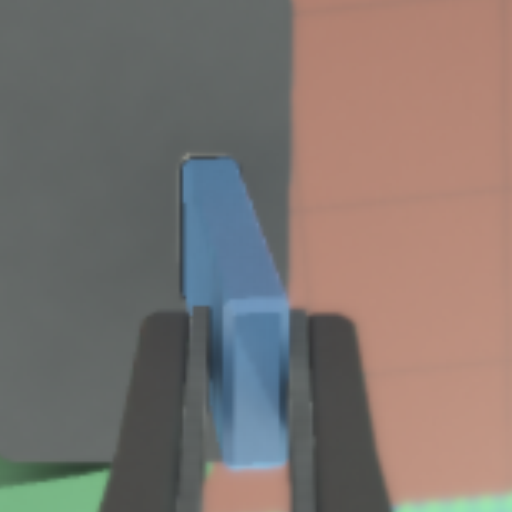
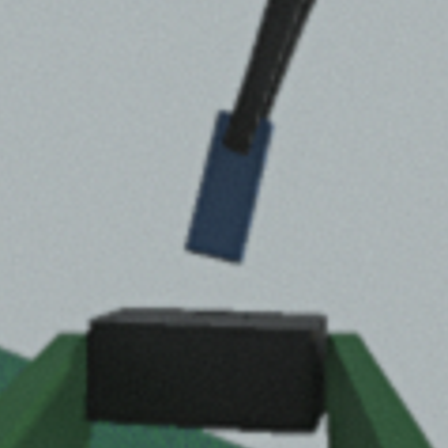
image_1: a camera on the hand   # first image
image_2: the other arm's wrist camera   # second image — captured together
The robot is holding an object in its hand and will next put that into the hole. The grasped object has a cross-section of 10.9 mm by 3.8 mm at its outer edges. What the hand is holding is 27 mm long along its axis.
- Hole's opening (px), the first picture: (209, 231)
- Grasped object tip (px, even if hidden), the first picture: (209, 228)
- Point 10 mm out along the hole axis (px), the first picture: (208, 252)
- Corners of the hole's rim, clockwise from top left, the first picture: (179, 156), (239, 156), (238, 305), (180, 304)
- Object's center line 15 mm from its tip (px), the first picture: (233, 309)
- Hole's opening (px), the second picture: (220, 313)
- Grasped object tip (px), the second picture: (212, 258)
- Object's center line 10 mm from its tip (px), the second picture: (225, 204)
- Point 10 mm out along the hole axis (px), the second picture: (221, 256)
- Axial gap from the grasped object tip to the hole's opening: 10 mm
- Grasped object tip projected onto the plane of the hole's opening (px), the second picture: (211, 313)
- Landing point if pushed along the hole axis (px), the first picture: (210, 210)

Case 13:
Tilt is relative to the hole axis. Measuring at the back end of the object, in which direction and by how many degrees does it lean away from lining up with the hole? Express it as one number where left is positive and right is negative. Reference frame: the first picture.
-6°

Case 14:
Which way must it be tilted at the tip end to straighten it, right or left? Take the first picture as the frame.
right

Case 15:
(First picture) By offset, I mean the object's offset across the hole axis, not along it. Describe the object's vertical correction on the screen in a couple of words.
Move it down

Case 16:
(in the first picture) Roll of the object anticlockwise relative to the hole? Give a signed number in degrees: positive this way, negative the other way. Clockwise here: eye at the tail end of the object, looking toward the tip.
1

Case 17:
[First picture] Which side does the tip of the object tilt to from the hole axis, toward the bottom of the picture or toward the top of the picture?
Up

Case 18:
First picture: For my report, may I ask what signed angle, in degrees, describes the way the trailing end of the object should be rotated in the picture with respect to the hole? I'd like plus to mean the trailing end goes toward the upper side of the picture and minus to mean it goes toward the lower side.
+12°

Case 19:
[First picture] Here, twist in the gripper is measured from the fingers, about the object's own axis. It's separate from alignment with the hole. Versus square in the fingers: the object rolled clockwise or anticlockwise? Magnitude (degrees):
0°
